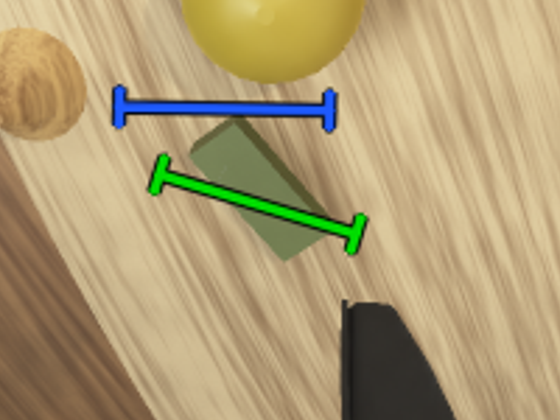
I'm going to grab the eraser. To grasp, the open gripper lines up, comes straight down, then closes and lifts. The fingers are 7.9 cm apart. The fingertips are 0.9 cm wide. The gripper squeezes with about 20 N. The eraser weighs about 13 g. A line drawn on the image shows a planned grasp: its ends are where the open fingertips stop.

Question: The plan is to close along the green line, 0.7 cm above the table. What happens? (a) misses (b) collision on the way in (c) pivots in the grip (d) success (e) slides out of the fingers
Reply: d
